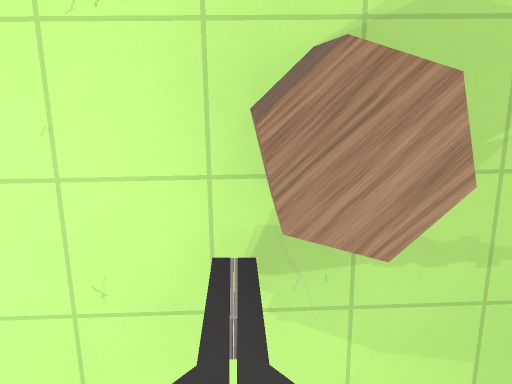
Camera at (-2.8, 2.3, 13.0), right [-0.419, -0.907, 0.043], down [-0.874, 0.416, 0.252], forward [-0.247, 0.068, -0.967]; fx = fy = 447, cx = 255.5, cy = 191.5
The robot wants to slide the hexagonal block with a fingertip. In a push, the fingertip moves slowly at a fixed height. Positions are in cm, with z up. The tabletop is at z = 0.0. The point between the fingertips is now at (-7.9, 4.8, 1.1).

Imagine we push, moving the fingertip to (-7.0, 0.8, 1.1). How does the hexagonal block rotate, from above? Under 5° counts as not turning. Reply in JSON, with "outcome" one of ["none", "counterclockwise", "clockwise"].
{"outcome": "counterclockwise"}
